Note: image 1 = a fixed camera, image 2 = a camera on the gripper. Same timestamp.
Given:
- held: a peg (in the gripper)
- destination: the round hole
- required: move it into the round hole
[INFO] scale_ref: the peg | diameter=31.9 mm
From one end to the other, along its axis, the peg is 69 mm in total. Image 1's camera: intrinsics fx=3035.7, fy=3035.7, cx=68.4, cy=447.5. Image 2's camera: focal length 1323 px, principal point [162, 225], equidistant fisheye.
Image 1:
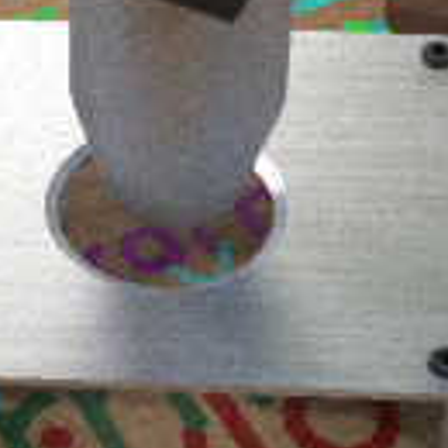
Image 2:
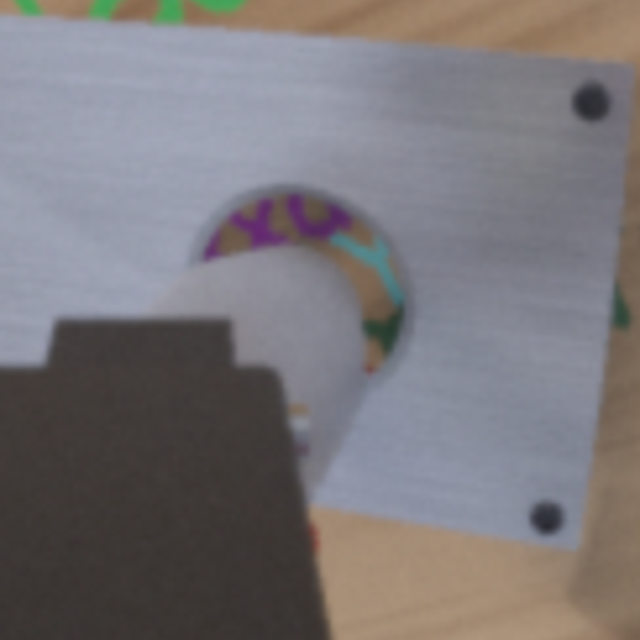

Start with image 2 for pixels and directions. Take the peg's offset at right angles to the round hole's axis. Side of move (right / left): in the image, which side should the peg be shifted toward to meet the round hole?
Left
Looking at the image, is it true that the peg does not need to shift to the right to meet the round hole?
Yes
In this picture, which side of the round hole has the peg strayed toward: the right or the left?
It has strayed toward the right.
